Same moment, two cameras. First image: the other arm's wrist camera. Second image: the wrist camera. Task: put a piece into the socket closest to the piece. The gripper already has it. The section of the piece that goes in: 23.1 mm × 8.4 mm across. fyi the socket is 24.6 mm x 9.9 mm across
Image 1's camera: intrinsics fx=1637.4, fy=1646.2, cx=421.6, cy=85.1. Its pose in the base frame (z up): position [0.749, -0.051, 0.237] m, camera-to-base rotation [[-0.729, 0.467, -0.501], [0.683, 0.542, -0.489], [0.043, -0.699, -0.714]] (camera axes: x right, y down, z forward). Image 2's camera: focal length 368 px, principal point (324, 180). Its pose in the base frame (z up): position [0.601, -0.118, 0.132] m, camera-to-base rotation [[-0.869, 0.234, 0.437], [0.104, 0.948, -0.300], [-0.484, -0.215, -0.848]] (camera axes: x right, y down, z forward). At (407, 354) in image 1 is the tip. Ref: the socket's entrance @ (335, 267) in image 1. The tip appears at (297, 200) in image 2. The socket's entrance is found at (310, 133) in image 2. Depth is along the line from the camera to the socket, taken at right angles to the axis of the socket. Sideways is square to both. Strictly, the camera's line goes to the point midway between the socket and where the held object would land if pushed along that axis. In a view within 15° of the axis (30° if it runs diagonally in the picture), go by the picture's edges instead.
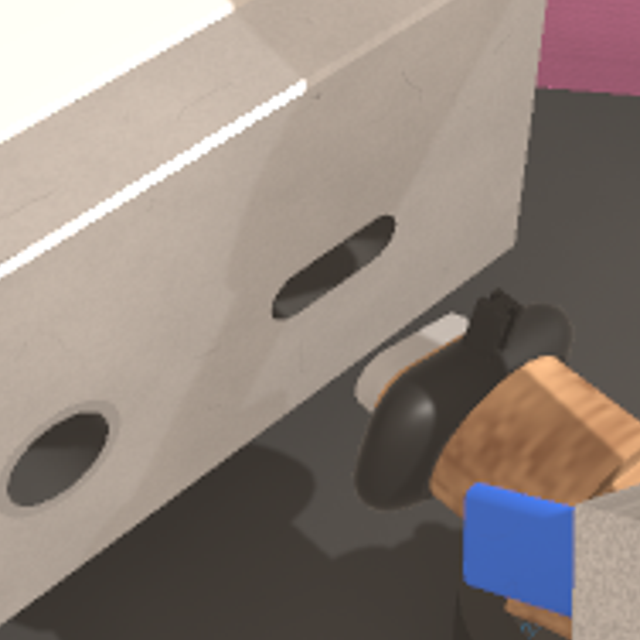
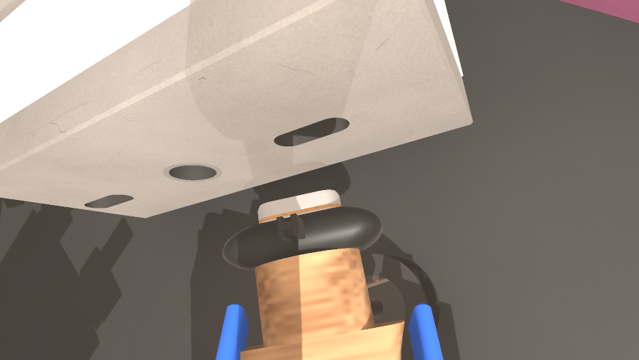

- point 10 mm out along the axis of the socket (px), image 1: (380, 308)
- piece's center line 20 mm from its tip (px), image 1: (516, 441)
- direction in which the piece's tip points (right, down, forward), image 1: [-0.74, -0.51, 0.45]
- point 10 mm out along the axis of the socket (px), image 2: (313, 164)
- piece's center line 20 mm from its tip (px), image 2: (309, 273)
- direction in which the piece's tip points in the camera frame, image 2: [-0.17, -0.93, 0.33]
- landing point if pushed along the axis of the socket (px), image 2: (292, 133)
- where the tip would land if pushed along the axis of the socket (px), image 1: (313, 267)

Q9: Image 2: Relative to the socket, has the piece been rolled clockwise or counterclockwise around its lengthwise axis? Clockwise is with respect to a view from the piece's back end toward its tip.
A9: clockwise

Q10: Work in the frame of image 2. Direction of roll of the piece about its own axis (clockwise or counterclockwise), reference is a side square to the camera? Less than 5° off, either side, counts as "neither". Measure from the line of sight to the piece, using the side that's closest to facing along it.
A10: counterclockwise

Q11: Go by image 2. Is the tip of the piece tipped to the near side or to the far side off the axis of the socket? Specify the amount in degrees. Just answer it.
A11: 2° to the far side

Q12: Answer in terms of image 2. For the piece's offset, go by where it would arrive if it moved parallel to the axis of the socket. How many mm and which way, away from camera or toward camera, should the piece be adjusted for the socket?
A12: 0.9 mm away from the camera.

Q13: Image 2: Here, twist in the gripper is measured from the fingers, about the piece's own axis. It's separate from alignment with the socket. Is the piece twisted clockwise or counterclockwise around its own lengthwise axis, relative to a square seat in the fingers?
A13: counterclockwise

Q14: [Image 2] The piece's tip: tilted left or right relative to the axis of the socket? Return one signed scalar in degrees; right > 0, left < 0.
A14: -4

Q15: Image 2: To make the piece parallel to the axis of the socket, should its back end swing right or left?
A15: left
